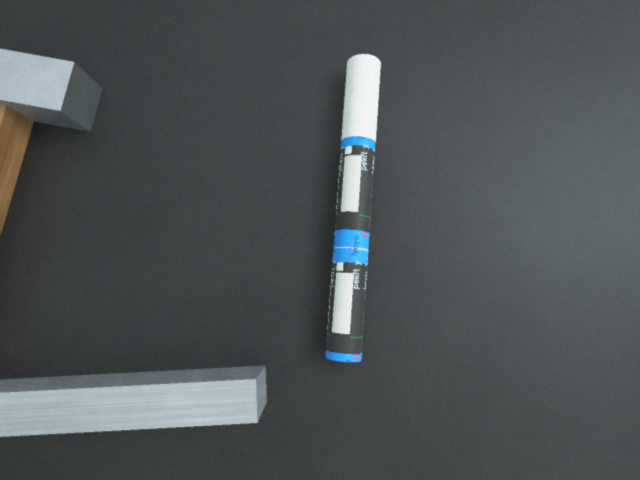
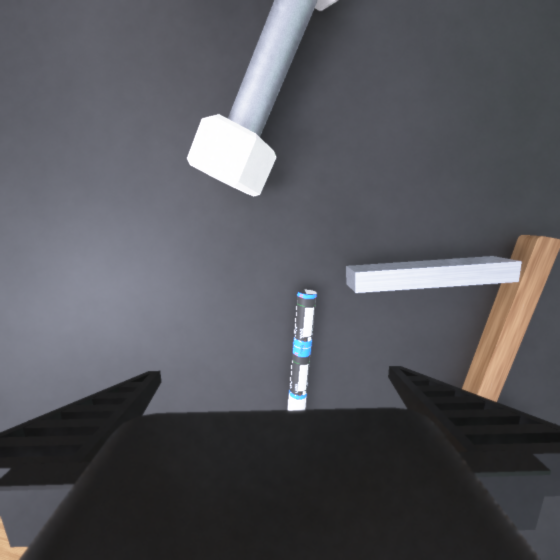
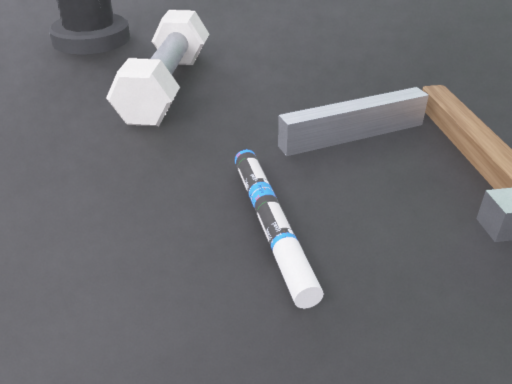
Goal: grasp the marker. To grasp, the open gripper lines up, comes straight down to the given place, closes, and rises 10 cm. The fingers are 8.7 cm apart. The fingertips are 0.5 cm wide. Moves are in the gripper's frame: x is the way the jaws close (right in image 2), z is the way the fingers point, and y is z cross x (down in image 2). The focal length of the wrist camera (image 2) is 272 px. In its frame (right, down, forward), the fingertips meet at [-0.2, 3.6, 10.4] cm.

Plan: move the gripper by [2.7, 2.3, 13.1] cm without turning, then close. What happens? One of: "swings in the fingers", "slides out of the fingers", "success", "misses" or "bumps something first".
success

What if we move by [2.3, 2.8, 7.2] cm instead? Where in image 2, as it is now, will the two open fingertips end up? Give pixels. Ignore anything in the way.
[243, 350] and [374, 347]

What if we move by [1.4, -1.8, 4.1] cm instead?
[216, 298] and [384, 295]

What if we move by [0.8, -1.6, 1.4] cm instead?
[189, 322] and [397, 319]

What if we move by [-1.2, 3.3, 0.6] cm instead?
[147, 437] and [350, 432]
